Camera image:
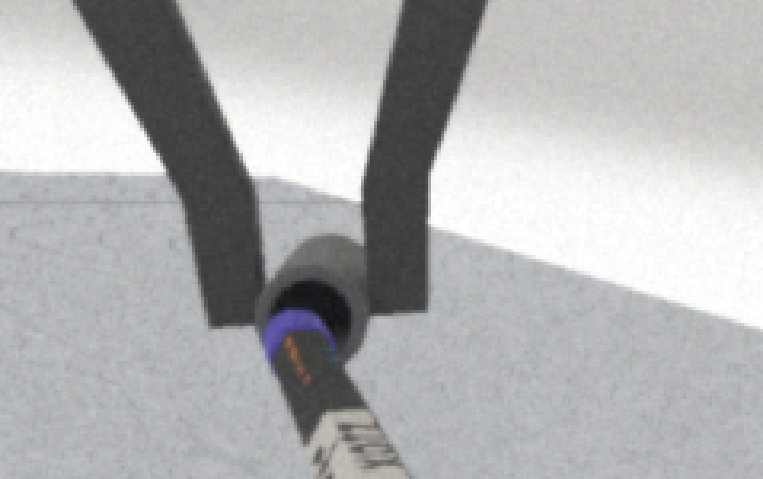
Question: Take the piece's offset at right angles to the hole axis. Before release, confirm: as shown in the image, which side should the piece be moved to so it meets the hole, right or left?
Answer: Right

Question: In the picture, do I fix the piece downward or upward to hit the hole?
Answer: Fix it upward in the picture.

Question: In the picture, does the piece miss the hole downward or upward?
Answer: It misses downward in the picture.

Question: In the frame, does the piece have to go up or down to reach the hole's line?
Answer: It has to go up in the frame.

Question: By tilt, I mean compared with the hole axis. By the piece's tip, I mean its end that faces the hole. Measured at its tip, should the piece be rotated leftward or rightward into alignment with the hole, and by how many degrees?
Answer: Rightward, 11.9°
